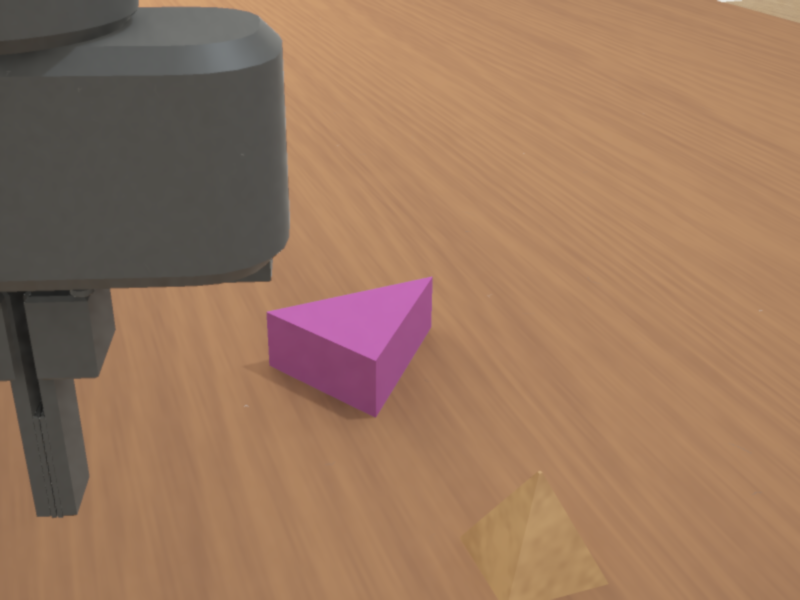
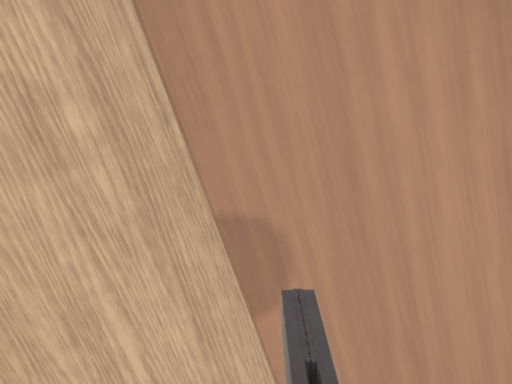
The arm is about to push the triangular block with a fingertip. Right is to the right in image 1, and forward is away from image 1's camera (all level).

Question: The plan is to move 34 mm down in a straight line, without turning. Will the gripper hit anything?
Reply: No.
